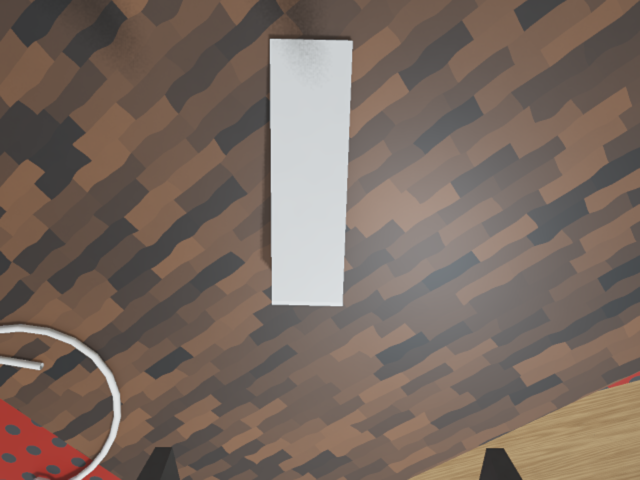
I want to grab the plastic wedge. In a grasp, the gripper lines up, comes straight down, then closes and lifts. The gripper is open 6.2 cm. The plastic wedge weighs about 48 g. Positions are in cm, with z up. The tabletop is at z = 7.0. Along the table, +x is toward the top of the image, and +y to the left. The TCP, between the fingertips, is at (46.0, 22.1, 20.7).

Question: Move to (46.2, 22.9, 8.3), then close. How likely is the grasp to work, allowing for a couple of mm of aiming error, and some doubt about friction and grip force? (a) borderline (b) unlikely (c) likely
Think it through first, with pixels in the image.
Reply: Open fingertips: (243, 219) and (378, 218)
Their height above the table: 1.3 cm
Way in: clear.
The fingers overlap it by 0.6 cm from their tips.
Width at the pads: 3.3 cm
Once gripped, the pads press on it head-on.
Weight: about 48 g
Center of mass: (309, 210), 0.3 cm horizontally from the middle of where it's gripped
The pads can hold that.
Answer: c

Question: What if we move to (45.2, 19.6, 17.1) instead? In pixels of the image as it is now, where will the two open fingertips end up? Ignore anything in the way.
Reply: (307, 375) and (524, 375)

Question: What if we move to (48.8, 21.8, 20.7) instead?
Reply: (173, 366) and (526, 365)

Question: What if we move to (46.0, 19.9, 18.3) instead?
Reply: (294, 385) and (539, 385)

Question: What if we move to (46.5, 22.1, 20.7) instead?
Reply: (174, 454) and (484, 455)

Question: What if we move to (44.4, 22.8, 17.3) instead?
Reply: (198, 399) and (410, 399)
